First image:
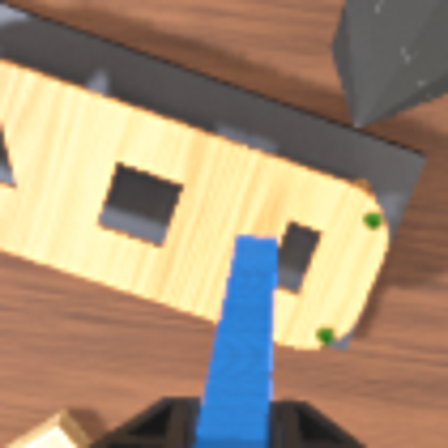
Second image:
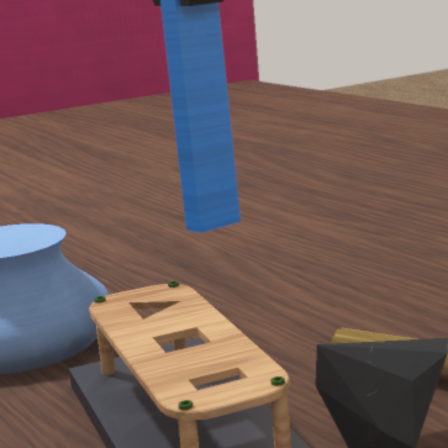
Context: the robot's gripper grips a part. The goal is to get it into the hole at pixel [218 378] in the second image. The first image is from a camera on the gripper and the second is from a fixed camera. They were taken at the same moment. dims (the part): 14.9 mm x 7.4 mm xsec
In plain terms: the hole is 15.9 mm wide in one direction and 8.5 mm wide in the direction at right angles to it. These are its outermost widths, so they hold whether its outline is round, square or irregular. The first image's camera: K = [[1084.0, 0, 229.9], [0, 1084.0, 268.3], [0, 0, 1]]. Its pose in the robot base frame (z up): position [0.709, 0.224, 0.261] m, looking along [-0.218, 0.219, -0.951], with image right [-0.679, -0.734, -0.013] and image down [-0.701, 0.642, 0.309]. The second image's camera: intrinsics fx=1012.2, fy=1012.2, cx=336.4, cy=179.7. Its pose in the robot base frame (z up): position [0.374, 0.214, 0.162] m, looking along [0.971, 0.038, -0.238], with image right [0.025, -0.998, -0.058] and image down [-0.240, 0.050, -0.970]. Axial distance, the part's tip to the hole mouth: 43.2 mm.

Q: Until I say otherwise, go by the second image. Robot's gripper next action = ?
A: Tilt the part's back end 3° to the near side, pivoting on its leading end. Roll it 18° clockwise, as seen from its back end. Move the part 2.8 mm left and 13.3 mm to the near side. Then guide it straight in.
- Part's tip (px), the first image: (255, 276)
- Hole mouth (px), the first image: (294, 258)
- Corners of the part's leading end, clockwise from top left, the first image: (235, 234), (278, 236), (275, 317), (233, 315)
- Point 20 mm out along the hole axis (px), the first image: (298, 288)
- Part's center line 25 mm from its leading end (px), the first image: (249, 325)
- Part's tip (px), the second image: (213, 225)
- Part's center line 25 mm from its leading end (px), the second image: (204, 143)
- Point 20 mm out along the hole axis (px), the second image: (212, 315)
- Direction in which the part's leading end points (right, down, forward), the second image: [0.08, 0.98, 0.20]
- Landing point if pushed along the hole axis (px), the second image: (225, 359)
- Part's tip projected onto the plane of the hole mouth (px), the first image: (253, 212)
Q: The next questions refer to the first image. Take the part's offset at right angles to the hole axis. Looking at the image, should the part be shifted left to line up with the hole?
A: No
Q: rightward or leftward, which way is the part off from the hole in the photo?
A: leftward
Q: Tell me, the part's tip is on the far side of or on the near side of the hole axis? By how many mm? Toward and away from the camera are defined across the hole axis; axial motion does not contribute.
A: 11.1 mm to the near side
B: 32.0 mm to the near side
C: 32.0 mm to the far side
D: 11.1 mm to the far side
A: A
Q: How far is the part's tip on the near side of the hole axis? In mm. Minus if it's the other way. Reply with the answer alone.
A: 11.1
